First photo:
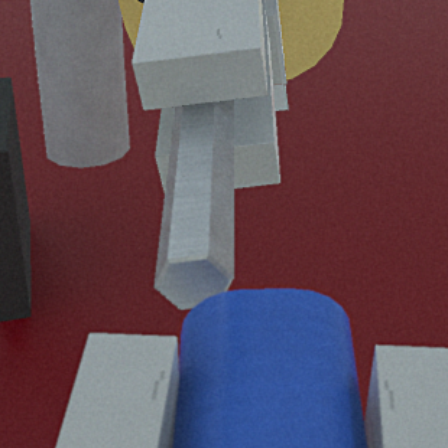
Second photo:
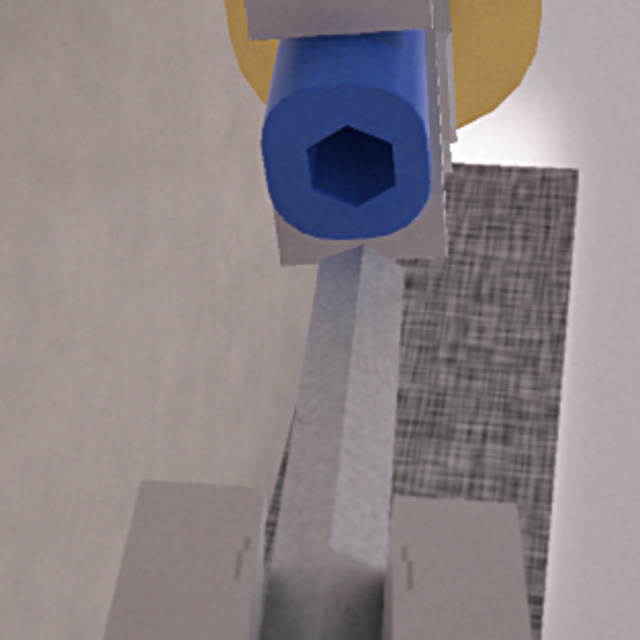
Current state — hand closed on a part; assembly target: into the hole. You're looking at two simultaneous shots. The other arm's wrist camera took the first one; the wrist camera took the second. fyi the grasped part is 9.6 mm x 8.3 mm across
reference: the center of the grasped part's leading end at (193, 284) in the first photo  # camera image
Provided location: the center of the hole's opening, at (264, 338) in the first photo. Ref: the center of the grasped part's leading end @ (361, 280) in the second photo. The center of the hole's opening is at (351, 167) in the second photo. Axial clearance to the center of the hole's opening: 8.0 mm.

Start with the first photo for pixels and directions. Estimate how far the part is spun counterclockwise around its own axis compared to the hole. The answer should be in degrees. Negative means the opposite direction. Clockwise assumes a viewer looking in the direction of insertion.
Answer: -9
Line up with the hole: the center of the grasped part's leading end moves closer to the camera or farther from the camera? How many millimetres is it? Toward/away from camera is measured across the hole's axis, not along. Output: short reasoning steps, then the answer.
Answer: The first photo: leading end at (193, 284), hole at (264, 338)
The second photo: leading end at (361, 280), hole at (351, 167)
Let g be the gap along the axis, d the offset away from the first photo's camera, and s the offset to the right in the first photo
s ≈ -8.1 mm
In the first photo it looks 6.5 mm out along the axis: 0.75 g - 0.66 d - 0.04 s = 6.5
In the second photo it looks 1.7 mm across the axis (right is positive): -0.99 d - 0.16 s = 1.7
Solving: g = 7.9 mm, d = -0.4 mm
Answer: farther, 0.4 mm
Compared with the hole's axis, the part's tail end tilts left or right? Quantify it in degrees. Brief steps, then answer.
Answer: Leading end at (193, 284)
30 mm back along its center line: (202, 145)
If it were straight, that would be at (202, 139)
The difference has a component of 0.6 px left
At about 6.79 px/mm, that's 0.6 / 6.79 = 0.1 mm
Its tail end leans asin(0.1 / 30) = 0° that way
Answer: 0°
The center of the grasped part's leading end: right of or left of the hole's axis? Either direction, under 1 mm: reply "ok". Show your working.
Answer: Leading end at (193, 284), hole at (264, 338)
Gap along the axis ≈ 8.0 mm
Pushed straight in, it lands at (190, 336)
Its miss has a component of 73.7 px left
Scale that way ≈ 9.08 px/mm
Offset = 73.7 / 9.08 = 8.1 mm
Answer: left
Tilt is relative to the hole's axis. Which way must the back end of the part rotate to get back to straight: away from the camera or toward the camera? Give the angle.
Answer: Toward the camera, 2°
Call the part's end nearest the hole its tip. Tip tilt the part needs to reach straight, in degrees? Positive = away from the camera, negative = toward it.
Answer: +2°
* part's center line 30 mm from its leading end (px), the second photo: (333, 528)
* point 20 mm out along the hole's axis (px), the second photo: (343, 294)
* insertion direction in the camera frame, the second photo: [0.02, -0.52, 0.85]
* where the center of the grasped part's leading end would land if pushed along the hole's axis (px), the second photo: (363, 232)
